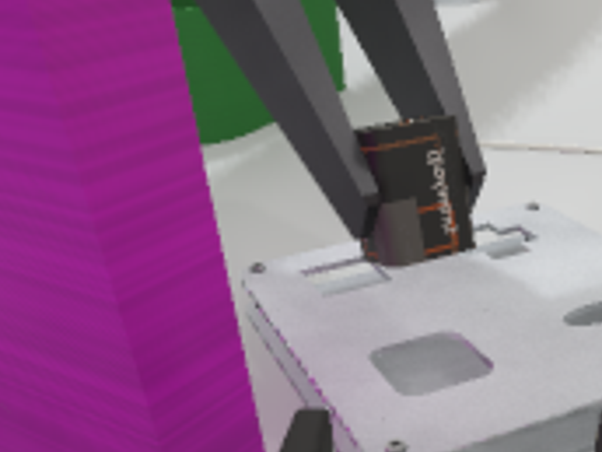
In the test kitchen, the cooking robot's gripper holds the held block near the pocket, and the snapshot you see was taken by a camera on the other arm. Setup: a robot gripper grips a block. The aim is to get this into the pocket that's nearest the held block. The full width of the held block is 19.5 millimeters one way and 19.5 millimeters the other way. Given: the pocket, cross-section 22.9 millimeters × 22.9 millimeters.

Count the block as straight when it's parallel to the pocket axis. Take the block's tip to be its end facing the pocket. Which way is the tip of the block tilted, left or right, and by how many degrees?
Right, 5.8 degrees
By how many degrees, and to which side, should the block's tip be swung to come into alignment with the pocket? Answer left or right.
5.8 degrees, left
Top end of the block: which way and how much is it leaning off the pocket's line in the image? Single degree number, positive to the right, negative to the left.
-5.8°
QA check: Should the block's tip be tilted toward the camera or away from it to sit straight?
The tip should be tilted 11.9° away from the camera.
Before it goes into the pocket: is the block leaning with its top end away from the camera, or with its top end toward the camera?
away
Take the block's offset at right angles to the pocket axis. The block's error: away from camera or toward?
Away from the camera.
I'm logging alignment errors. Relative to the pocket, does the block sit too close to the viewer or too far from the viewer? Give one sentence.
It sits too far from the viewer.
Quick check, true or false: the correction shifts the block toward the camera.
True
